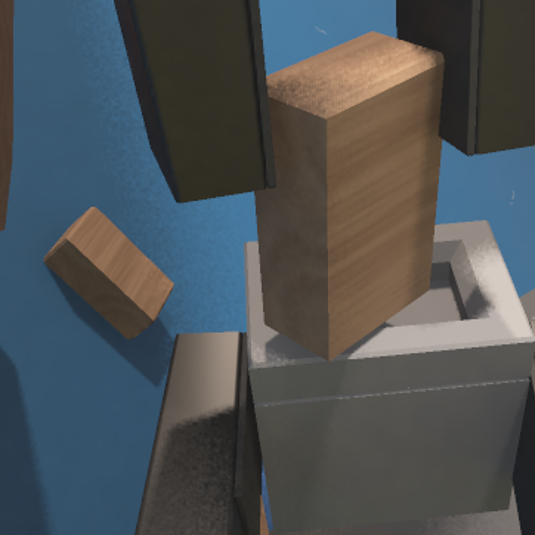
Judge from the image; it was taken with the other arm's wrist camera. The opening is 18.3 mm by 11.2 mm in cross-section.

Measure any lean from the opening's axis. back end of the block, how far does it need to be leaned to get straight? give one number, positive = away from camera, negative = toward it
-2°
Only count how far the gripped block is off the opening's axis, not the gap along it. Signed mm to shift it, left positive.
-3.3 mm
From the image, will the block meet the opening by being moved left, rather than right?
No
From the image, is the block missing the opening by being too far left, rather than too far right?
Yes
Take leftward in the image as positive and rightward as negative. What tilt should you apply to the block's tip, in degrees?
-2°
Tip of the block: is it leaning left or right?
Left.
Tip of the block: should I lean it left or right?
Right.
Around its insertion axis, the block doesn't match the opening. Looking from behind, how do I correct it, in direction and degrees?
Clockwise by 43°
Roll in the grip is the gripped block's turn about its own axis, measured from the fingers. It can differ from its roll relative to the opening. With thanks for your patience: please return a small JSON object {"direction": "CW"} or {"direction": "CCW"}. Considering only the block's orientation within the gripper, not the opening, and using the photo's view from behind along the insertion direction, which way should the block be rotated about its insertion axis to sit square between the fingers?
{"direction": "CW"}
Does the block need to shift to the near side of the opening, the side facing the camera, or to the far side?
far
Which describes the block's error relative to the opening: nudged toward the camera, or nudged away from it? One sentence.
It's nudged toward the camera.
